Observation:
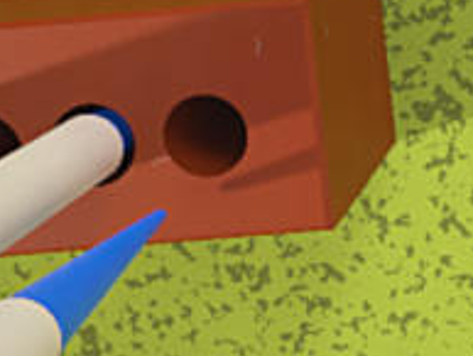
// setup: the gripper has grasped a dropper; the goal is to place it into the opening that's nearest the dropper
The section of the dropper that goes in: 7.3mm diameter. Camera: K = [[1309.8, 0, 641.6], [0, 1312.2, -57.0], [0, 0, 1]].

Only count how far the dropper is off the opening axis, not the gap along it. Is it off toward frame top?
No
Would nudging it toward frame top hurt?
No
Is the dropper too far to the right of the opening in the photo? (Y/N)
N
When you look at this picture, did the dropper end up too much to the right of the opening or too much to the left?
left
